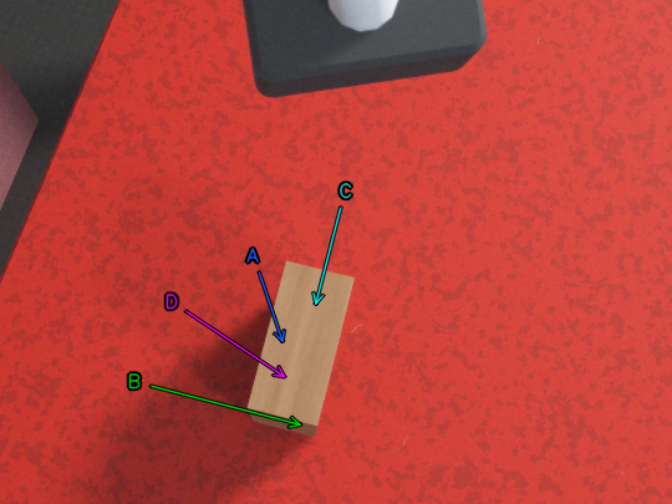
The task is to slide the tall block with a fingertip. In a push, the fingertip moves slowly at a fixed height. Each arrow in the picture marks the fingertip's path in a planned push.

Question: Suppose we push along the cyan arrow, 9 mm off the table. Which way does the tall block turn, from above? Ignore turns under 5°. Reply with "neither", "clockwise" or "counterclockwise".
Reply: neither

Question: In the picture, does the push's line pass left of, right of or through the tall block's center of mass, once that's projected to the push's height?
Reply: Through it

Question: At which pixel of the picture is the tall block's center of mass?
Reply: (301, 353)

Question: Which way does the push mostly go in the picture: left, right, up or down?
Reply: down

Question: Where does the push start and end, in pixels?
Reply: From (340, 207) to (315, 303)
